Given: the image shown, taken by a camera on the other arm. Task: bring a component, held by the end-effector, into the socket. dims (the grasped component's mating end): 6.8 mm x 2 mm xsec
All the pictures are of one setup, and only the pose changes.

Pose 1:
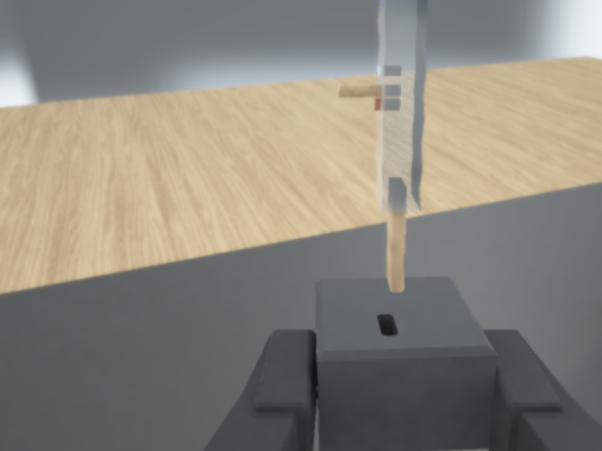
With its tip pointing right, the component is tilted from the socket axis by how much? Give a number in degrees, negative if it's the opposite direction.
0
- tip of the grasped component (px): (394, 282)
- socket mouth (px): (387, 324)
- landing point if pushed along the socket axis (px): (392, 350)

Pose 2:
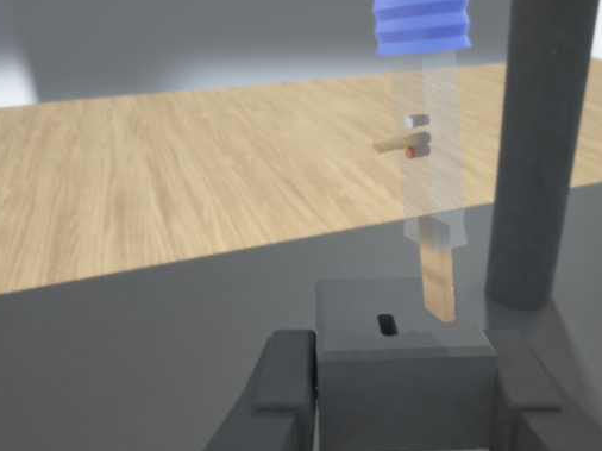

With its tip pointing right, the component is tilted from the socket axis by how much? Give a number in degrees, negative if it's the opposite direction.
6
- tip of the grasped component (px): (439, 313)
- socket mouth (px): (387, 324)
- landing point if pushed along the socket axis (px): (438, 339)

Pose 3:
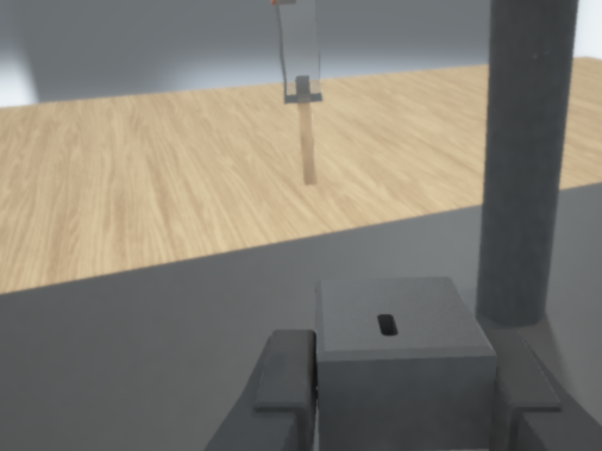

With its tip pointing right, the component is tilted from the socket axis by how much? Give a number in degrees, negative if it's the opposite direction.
3
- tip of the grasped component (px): (310, 179)
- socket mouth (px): (387, 324)
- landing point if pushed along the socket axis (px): (313, 327)

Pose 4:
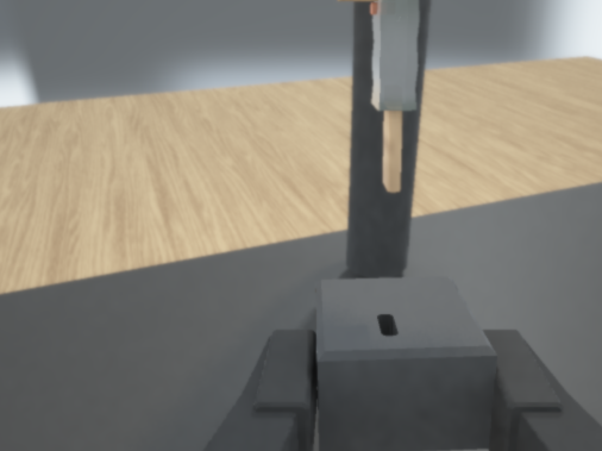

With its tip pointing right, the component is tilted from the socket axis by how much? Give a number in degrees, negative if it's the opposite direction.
0
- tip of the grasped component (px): (391, 186)
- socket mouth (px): (387, 324)
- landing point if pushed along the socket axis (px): (388, 324)

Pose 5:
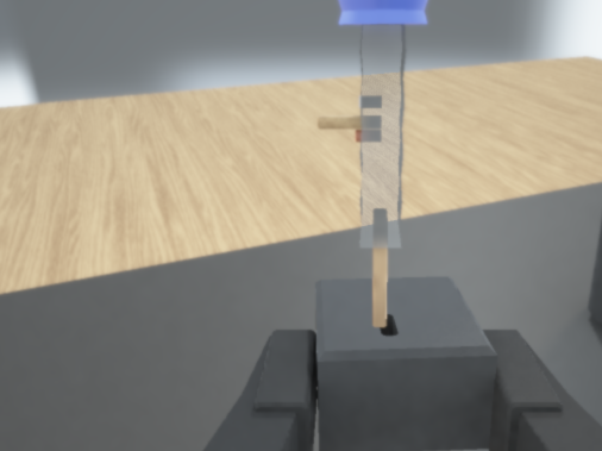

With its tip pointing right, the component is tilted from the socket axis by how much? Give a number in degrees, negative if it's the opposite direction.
0
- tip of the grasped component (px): (379, 316)
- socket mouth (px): (387, 324)
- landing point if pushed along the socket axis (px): (378, 363)
